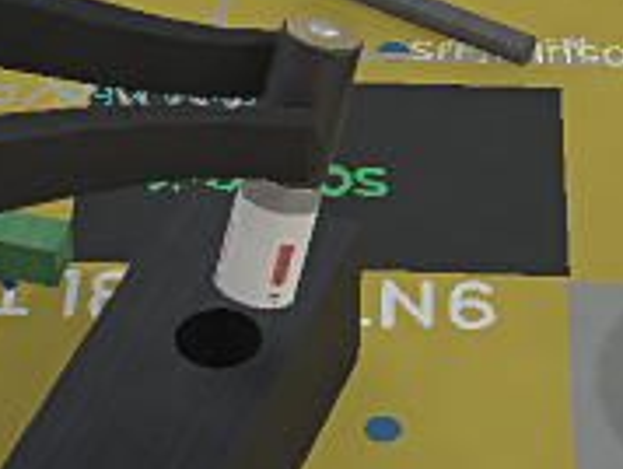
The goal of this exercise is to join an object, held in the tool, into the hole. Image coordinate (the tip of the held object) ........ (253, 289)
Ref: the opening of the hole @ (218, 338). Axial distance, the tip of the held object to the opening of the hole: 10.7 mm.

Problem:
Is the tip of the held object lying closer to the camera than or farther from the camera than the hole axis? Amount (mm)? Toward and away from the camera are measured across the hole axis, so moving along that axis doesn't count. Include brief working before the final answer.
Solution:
Tip at (253, 289), hole at (218, 338)
Gap along the axis ≈ 10.7 mm
Pushed straight in, it lands at (254, 333)
Its miss has a component of 3.6 px farther from the camera
Scale that way ≈ 3.81 px/mm
Offset = 3.6 / 3.81 = 0.9 mm
=> farther, 0.9 mm
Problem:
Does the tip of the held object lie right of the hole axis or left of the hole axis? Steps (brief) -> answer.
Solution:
Tip at (253, 289), hole at (218, 338)
Gap along the axis ≈ 10.7 mm
Pushed straight in, it lands at (254, 333)
Its miss has a component of 35.5 px right
Scale that way ≈ 5.59 px/mm
Offset = 35.5 / 5.59 = 6.4 mm
=> right
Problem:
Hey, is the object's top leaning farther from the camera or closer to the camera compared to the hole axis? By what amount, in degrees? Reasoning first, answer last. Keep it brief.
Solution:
If it were straight, the object would be seen about 48° from end-on
It's seen about 64° from end-on
Its top leans 64 - 48 = 16° farther from the camera, so its tip points closer to the camera
=> farther, 16°
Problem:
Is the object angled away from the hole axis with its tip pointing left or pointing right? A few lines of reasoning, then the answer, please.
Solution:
Tip at (253, 289)
50 mm back along its center line: (323, 33)
If it were straight, that would be at (251, 64)
The difference has a component of 73.3 px right
At about 5.99 px/mm, that's 73.3 / 5.99 = 12.2 mm
Its top leans asin(12.2 / 50) = 14° that way, so its tip points left
=> left
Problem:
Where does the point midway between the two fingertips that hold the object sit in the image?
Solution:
(322, 106)
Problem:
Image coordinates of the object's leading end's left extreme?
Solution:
(214, 281)
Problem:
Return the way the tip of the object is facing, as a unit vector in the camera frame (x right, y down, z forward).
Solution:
[-0.24, 0.87, 0.43]
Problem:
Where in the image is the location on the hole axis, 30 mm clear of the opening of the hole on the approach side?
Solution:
(215, 210)
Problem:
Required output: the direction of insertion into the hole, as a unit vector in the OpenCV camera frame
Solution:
[-0.01, 0.75, 0.66]
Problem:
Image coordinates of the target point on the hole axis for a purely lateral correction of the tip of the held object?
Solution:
(217, 293)
